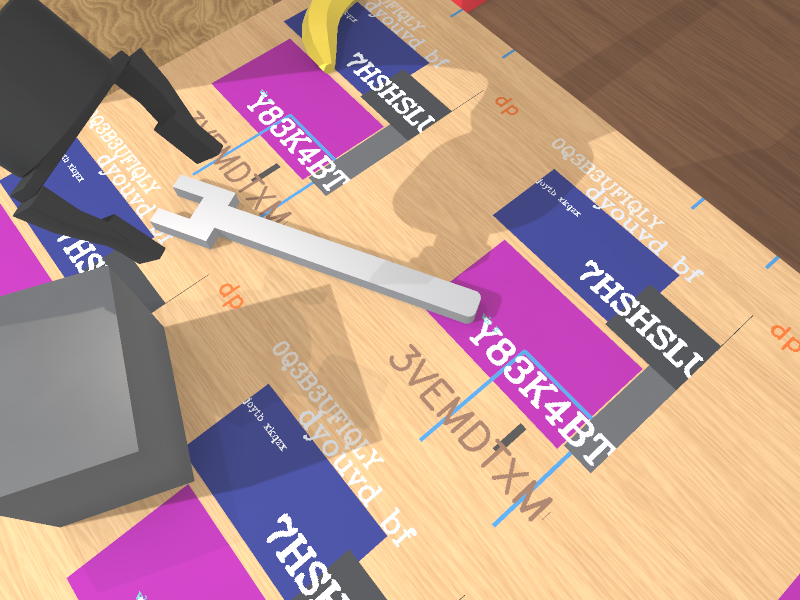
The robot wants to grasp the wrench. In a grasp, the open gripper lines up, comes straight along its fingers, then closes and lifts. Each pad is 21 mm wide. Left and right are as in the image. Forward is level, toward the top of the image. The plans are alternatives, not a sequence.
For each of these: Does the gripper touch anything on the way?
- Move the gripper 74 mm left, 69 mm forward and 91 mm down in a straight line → No.
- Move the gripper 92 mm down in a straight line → Yes.
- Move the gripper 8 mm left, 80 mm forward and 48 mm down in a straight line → No.
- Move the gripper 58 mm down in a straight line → Yes.
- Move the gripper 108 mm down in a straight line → Yes.
